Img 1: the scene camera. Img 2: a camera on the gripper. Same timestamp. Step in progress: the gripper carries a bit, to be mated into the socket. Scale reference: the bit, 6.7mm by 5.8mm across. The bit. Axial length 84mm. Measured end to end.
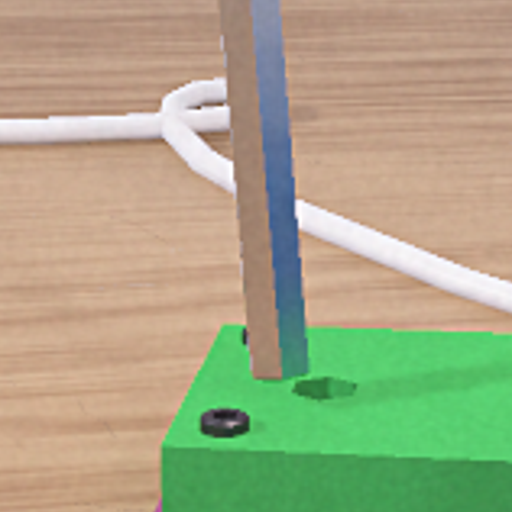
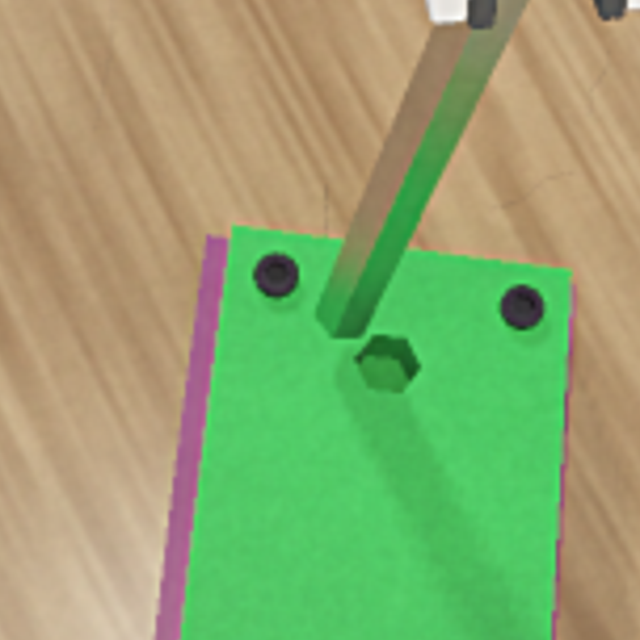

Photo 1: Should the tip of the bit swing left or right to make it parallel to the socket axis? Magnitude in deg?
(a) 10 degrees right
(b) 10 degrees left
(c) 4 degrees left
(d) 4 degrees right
c
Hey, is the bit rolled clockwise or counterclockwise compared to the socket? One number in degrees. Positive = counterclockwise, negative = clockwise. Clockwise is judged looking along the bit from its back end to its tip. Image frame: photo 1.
12
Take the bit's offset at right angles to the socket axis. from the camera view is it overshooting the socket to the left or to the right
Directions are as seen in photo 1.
to the left
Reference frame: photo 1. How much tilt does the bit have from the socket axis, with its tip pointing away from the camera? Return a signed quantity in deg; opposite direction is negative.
-4
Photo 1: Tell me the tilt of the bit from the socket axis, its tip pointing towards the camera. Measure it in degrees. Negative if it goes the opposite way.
4
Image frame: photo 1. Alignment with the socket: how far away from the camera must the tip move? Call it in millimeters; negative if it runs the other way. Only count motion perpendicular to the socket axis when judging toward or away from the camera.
5
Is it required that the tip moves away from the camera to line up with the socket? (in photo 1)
yes
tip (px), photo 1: [280, 374]
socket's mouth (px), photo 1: [324, 388]
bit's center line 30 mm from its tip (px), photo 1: [255, 84]
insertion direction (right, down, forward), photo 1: [0.06, 0.93, 0.35]
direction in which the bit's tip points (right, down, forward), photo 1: [0.12, 0.96, 0.27]
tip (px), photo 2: [343, 314]
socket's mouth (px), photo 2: [388, 363]
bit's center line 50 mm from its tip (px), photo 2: [450, 78]
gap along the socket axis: 3 mm
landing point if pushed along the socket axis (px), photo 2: [340, 324]
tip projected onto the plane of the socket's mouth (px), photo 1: [280, 405]
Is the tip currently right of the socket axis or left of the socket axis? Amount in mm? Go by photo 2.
left, 6 mm
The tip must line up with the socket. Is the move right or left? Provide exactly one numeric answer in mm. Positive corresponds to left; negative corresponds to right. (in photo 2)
-6
